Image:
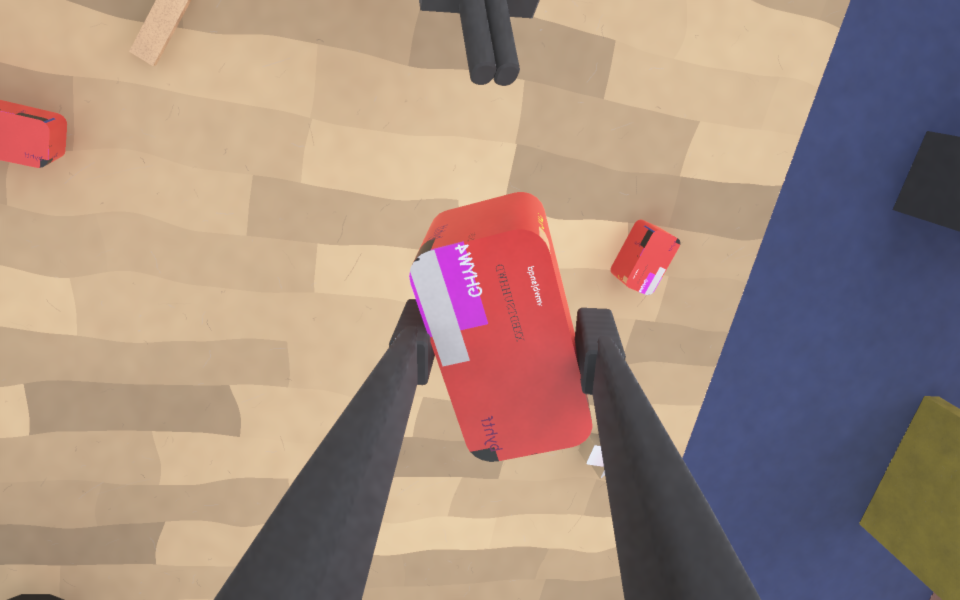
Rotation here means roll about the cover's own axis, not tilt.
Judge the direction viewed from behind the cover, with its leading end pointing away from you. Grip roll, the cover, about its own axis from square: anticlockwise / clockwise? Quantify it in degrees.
17 degrees anticlockwise

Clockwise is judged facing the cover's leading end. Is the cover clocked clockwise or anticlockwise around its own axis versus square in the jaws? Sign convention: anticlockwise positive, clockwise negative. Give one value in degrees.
-17

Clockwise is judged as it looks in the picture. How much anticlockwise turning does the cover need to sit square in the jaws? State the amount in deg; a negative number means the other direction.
-17

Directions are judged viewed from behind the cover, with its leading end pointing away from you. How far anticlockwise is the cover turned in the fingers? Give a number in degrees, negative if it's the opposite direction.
+17
